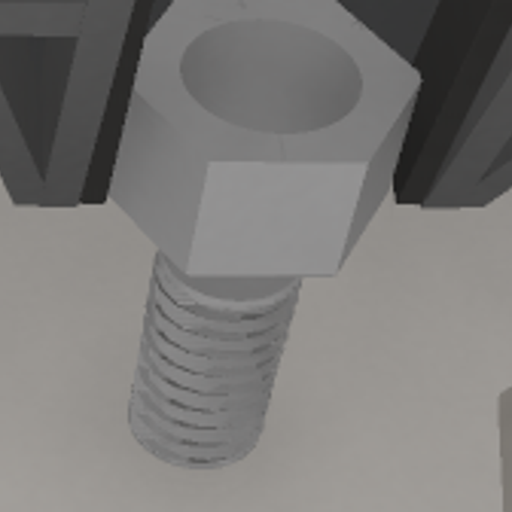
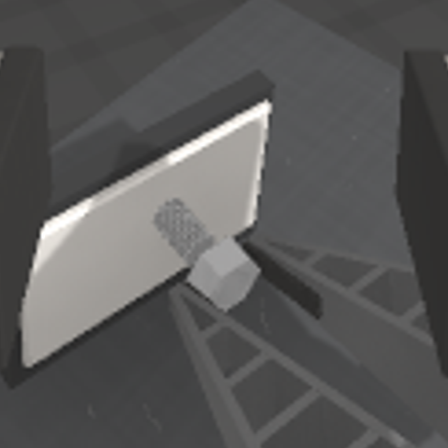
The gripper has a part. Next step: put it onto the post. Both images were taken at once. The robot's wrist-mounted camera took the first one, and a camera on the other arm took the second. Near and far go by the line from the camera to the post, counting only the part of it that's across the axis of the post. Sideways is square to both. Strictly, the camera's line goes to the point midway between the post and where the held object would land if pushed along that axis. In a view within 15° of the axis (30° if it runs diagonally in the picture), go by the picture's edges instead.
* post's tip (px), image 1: (231, 253)
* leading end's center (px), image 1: (243, 194)
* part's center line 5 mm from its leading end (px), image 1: (263, 108)
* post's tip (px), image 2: (201, 251)
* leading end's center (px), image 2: (212, 264)
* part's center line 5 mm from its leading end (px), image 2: (227, 281)
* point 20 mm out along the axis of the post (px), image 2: (264, 324)
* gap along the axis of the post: 3.7 mm
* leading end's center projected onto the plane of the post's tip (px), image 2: (201, 251)
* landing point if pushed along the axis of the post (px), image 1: (230, 253)
